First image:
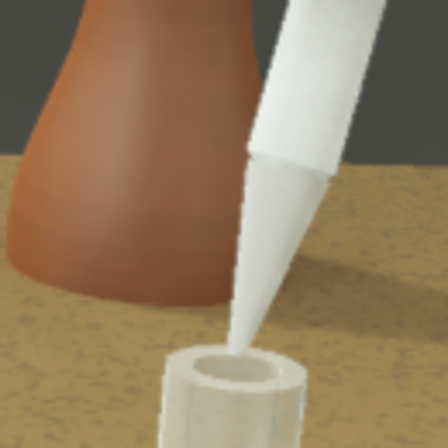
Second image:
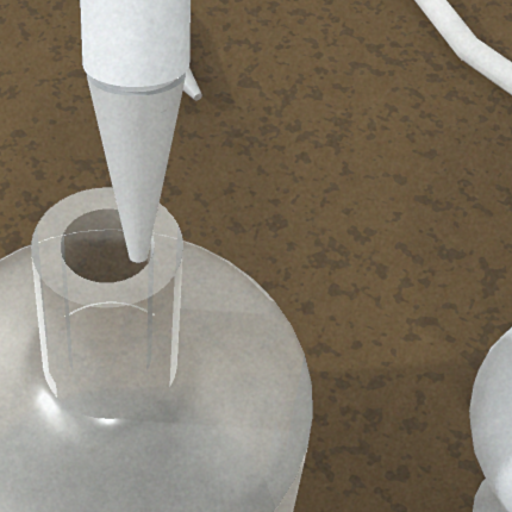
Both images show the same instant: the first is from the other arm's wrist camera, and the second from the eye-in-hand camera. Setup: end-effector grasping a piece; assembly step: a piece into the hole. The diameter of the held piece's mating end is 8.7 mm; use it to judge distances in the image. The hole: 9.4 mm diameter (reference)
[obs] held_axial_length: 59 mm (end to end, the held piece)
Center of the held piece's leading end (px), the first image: (235, 355)
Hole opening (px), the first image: (236, 368)
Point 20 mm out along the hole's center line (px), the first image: (255, 184)
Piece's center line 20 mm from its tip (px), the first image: (289, 168)
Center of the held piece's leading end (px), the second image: (138, 257)
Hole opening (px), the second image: (107, 244)
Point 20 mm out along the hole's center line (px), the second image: (103, 102)
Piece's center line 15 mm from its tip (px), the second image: (136, 119)
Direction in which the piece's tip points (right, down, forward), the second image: [0.01, 0.87, 0.49]
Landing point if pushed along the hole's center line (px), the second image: (138, 276)
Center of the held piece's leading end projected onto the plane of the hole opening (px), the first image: (233, 382)
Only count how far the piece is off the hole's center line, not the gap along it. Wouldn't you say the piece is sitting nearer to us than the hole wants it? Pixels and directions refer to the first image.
Yes
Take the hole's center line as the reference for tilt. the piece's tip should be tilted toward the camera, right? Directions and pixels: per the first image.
no
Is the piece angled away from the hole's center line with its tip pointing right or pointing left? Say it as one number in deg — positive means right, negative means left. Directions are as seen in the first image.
-10
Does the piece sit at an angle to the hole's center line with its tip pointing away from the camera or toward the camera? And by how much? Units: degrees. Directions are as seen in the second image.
17° toward
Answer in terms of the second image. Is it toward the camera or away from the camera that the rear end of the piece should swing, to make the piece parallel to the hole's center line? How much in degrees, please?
17° toward
